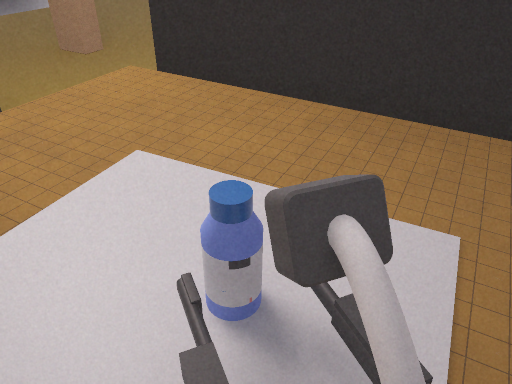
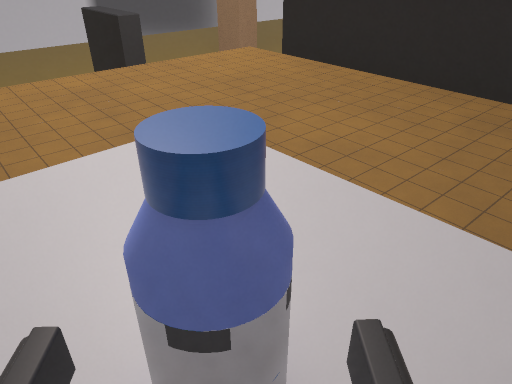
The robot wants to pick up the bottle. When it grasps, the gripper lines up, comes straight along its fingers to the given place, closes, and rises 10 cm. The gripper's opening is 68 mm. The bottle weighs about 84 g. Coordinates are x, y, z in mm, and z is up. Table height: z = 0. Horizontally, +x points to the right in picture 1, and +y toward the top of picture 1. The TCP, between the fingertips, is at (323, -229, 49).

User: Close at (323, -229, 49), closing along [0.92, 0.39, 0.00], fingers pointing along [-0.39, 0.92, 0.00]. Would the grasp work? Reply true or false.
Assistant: false
